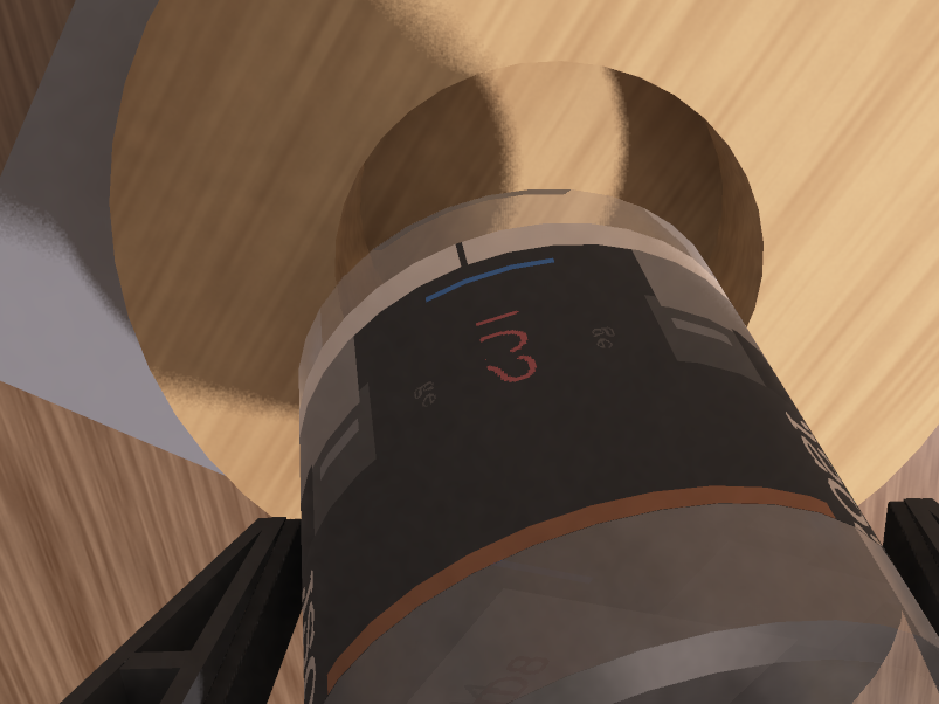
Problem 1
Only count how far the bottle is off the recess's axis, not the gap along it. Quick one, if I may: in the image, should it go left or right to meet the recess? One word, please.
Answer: right
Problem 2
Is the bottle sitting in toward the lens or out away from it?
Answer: out
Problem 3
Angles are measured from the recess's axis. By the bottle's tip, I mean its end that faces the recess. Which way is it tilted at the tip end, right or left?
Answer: left
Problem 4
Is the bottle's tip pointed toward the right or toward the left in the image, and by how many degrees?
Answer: Toward the left, 9.2°
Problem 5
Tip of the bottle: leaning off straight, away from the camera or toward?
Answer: Toward
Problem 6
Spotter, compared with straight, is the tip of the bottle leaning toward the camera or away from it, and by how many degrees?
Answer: Toward the camera, 13.4°
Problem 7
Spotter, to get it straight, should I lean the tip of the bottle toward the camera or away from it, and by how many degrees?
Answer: Away from the camera, 13.4°
